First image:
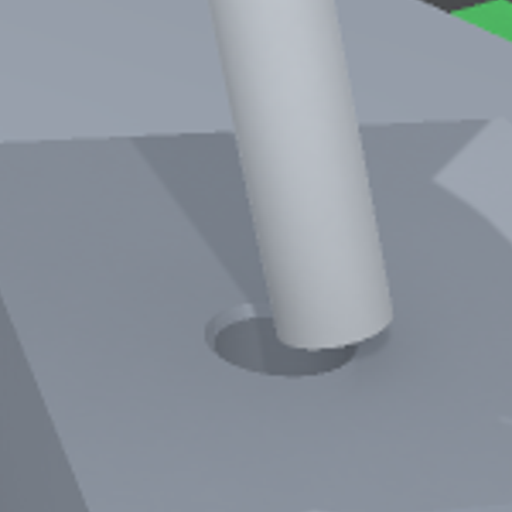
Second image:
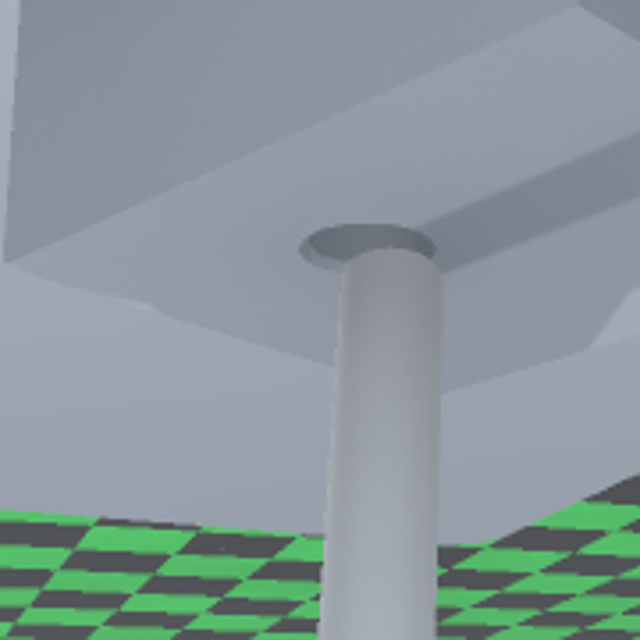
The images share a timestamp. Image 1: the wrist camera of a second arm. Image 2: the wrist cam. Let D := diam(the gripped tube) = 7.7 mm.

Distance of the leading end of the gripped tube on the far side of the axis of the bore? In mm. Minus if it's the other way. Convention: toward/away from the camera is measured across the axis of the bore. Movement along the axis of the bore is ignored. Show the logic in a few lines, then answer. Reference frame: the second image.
The second image: tip at (392, 279), bore at (367, 250)
The first image: tip at (334, 323), bore at (280, 338)
Let g be the gap along the axis, d the offset away from the second image's camera, and s the offset to the right in the second image
s ≈ 1.9 mm
In the second image it looks 2.3 mm out along the axis: 0.92 g + 0.38 d = 2.3
In the first image it looks 3.4 mm across the axis (right is positive): 0.91 d + 0.41 s = 3.4
Solving: g = 1.3 mm, d = 2.9 mm
Final answer: 2.9
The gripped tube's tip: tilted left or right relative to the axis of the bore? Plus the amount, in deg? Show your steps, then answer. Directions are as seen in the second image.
Tip at (392, 279)
20 mm back along its center line: (382, 507)
If it were straight, that would be at (396, 537)
The difference has a component of 13.4 px left
At about 14.18 px/mm, that's 13.4 / 14.18 = 0.9 mm
Its rear end leans asin(0.9 / 20) = 3° that way, so its tip points right
Final answer: 3° right
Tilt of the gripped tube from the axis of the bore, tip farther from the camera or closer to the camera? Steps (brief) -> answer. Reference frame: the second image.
If it were straight, the gripped tube would be seen about 68° from end-on
It's seen about 52° from end-on
Its rear end leans 68 - 52 = 16° closer to the camera, so its tip points farther from the camera
Final answer: Farther
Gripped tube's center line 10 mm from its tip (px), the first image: (306, 182)
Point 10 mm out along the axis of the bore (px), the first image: (293, 200)
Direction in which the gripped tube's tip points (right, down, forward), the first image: [0.21, 0.91, 0.35]
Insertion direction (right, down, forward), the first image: [-0.06, 0.89, 0.45]
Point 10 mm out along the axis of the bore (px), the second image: (368, 377)
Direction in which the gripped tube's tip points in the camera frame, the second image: [-0.01, -0.81, 0.59]
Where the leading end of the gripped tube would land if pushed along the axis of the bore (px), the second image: (392, 264)
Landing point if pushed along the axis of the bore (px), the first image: (333, 339)
